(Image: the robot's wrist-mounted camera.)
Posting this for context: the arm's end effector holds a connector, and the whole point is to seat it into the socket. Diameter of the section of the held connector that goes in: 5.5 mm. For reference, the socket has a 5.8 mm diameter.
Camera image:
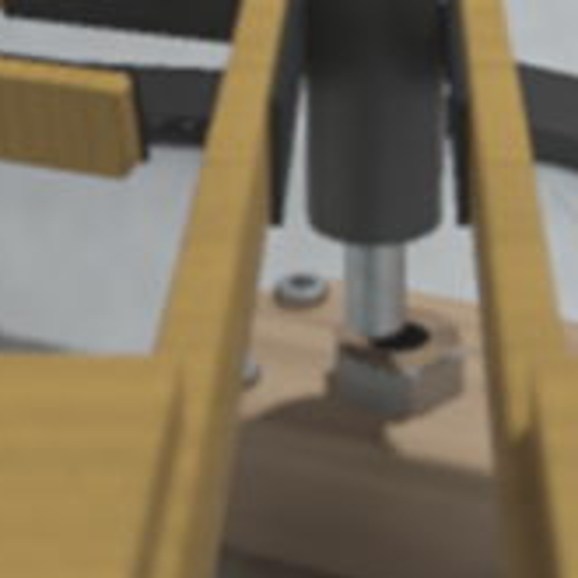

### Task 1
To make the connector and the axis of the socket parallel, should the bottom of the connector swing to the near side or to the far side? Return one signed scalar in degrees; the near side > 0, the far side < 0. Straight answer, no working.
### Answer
0
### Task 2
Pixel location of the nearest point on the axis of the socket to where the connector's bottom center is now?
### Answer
(399, 309)
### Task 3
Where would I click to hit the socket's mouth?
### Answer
(399, 336)
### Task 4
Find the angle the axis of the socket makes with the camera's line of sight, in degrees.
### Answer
60 deg
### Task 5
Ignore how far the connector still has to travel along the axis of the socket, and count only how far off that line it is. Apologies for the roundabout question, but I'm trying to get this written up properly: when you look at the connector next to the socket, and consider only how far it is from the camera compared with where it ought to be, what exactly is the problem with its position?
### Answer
It's too close to the camera
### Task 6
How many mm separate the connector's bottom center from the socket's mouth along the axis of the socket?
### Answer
2.8 mm
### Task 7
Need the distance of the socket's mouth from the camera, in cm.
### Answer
16.3 cm
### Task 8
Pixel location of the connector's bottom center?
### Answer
(374, 328)
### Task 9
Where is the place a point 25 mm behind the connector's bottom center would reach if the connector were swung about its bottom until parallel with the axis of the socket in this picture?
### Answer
(373, 64)
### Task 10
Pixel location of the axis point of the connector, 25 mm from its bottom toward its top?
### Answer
(374, 64)
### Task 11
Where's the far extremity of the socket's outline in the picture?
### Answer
(398, 320)
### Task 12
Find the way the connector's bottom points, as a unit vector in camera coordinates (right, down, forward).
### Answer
[0.00, 0.97, 0.25]
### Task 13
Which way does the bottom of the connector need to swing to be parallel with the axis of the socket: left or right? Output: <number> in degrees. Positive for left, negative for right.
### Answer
0
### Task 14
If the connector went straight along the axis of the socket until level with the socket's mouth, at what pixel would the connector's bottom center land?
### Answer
(374, 356)
